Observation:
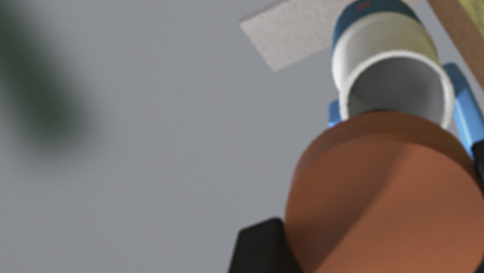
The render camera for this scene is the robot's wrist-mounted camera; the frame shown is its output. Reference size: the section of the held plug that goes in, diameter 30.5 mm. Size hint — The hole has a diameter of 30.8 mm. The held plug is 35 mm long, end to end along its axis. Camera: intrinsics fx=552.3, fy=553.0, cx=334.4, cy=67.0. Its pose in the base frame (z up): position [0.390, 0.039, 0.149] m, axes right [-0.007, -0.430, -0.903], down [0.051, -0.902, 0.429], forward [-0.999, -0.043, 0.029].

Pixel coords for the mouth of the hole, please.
(397, 105)
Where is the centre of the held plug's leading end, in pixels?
(381, 150)
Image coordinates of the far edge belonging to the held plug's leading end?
(390, 188)
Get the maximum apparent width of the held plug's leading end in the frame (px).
90 px
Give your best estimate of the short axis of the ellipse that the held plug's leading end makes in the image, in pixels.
80 px
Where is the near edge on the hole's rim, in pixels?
(386, 57)
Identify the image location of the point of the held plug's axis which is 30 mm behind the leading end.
(386, 217)
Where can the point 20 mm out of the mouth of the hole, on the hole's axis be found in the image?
(406, 133)
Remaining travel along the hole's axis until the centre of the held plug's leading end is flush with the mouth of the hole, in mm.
22 mm
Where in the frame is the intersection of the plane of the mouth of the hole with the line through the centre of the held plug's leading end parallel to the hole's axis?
(374, 116)
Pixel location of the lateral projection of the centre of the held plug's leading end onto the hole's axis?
(407, 137)
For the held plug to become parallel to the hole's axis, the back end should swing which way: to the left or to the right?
Right
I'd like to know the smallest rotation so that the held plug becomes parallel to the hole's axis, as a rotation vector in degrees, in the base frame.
[1, 3, 0]
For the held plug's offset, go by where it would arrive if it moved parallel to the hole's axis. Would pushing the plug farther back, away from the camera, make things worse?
Yes
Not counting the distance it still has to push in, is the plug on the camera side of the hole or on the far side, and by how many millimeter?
On the far side, 2 mm.
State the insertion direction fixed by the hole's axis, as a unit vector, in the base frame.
[-0.96, 0.24, -0.10]
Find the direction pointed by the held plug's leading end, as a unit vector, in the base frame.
[-0.96, 0.24, -0.15]
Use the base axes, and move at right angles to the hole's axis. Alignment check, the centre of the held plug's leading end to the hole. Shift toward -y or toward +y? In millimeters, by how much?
0 mm
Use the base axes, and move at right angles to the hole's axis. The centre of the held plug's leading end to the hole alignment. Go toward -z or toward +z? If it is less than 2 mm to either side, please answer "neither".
-z
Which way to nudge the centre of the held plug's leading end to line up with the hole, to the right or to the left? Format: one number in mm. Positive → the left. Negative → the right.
-8
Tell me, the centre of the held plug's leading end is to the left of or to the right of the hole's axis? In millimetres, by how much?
Left, 8 mm
